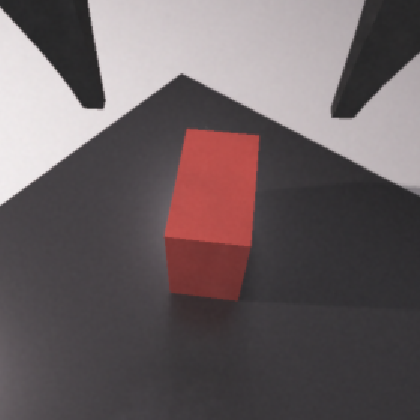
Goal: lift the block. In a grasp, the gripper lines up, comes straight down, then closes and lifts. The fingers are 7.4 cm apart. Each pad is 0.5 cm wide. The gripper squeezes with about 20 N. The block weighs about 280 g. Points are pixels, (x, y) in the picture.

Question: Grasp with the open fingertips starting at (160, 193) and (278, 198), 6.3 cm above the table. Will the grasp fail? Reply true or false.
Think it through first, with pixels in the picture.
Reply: Way in: clear.
The fingers overlap it by 0.7 cm from their tips.
Width at the pads: 4.9 cm
Once gripped, the pads press on it head-on.
Weight: about 280 g
Center of mass: (213, 216), 0.5 cm horizontally from the middle of where it's gripped
The pads can hold that.
Answer: false
